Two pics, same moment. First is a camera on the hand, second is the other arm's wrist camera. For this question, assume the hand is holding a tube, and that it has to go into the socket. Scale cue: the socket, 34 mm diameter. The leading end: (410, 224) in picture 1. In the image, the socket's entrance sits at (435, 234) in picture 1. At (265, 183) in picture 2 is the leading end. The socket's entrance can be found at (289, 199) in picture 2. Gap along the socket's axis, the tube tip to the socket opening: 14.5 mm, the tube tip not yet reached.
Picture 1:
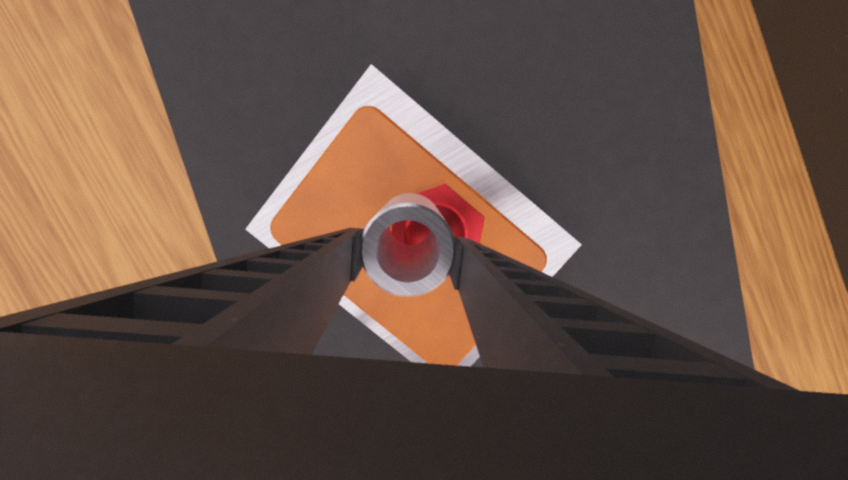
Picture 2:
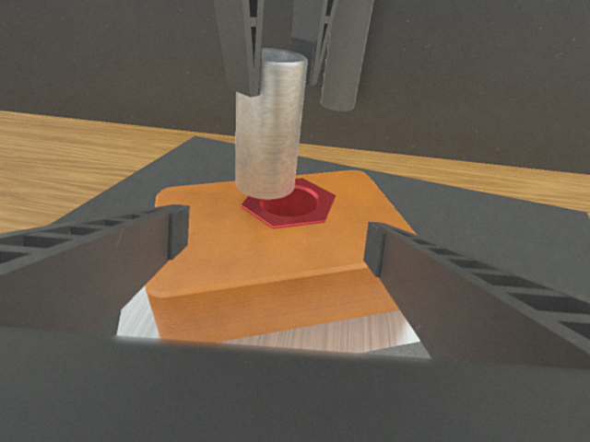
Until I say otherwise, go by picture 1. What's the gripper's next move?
Swing the tube's tail end 3 deg left and 3 deg toward the top of the picture, pivoting on its leading end. Move the tube 13.7 mm right and 7.0 mm toward the bottom of the picture. Then guide it straight in.
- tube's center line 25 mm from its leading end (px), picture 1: (409, 232)
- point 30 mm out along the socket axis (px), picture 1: (436, 241)
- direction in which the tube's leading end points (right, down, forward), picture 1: [-0.03, -0.18, 0.98]
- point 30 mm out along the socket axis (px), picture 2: (290, 154)
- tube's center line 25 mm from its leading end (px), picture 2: (267, 142)
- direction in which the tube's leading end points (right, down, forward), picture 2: [-0.09, 0.82, 0.56]
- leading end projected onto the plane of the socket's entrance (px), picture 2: (265, 205)
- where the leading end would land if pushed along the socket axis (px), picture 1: (411, 222)

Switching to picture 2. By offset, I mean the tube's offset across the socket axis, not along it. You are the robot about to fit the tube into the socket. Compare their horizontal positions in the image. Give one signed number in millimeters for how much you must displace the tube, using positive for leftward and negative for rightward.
-14.1 mm
